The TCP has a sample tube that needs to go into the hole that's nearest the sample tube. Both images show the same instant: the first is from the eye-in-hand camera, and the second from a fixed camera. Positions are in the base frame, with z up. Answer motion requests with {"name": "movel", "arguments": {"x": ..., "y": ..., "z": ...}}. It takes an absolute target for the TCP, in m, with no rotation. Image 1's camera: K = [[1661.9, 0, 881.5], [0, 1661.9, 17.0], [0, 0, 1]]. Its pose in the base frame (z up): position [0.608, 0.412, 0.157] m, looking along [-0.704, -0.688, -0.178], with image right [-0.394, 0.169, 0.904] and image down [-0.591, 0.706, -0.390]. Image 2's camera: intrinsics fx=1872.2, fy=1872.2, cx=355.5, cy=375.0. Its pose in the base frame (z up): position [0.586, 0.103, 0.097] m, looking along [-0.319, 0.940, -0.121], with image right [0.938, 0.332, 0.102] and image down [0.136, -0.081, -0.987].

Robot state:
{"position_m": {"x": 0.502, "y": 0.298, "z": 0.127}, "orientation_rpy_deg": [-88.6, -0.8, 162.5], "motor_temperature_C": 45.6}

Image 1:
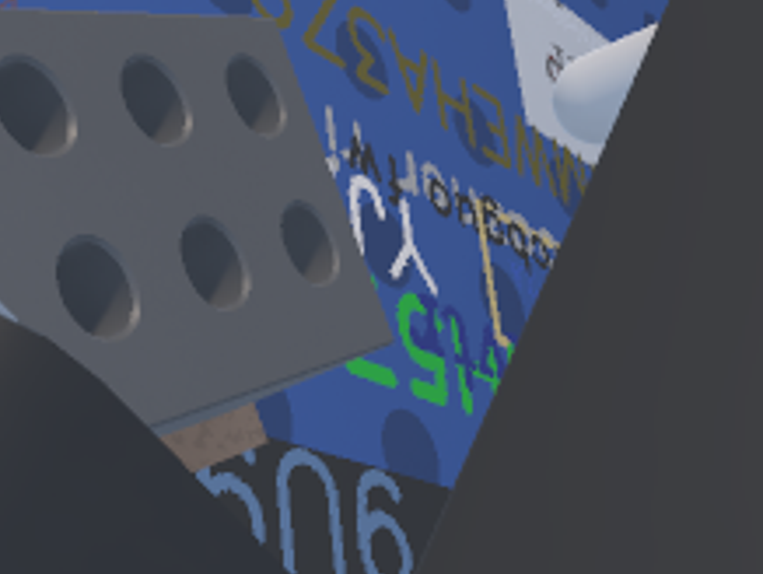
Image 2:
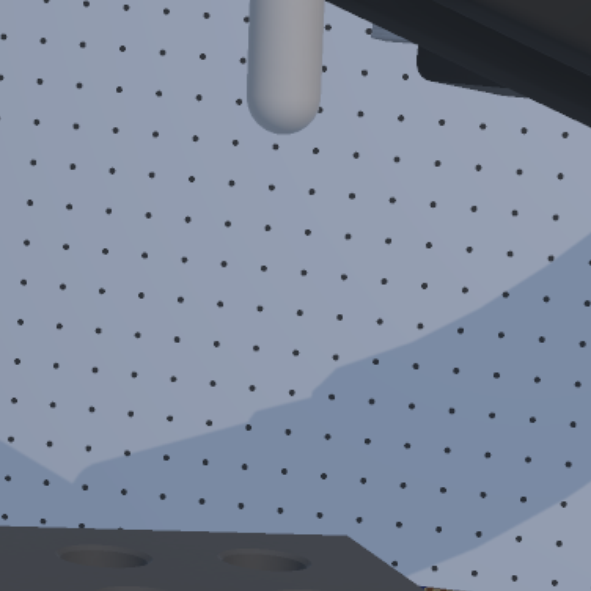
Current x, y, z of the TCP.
{"x": 0.502, "y": 0.298, "z": 0.127}

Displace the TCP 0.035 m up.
{"name": "movel", "arguments": {"x": 0.502, "y": 0.298, "z": 0.162}}

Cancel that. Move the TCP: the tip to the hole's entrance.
{"name": "movel", "arguments": {"x": 0.505, "y": 0.298, "z": 0.077}}
